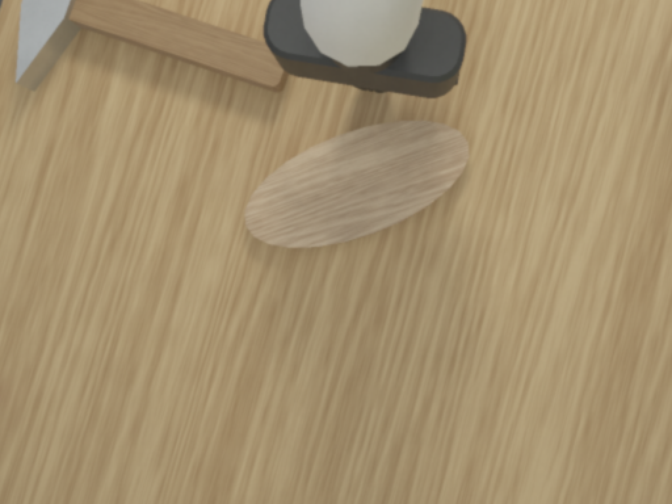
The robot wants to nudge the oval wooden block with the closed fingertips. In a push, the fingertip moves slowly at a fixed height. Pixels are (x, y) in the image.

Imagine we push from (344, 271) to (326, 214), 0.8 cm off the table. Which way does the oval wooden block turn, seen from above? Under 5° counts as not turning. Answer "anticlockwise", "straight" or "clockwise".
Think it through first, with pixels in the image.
In the image, it goes mostly up.
The center of mass is at (357, 184).
The push's line passes left of the center of mass.
Pushing up, left of the center of mass, turns it clockwise.
Answer: clockwise
